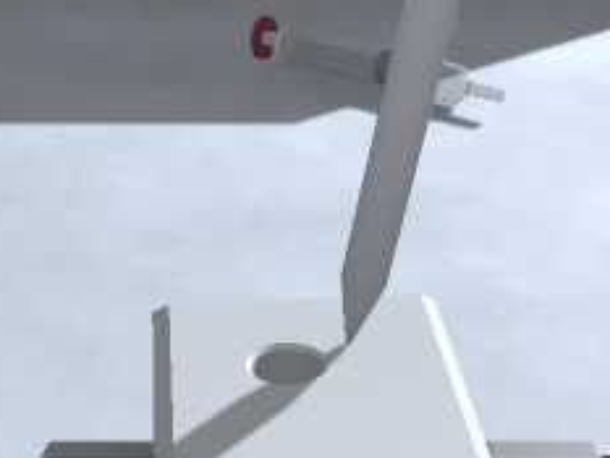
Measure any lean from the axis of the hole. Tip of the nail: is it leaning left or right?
Left.
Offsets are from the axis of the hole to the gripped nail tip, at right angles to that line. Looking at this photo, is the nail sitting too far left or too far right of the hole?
It's sitting too far right.
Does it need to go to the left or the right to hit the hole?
left
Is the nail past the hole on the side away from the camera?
Yes
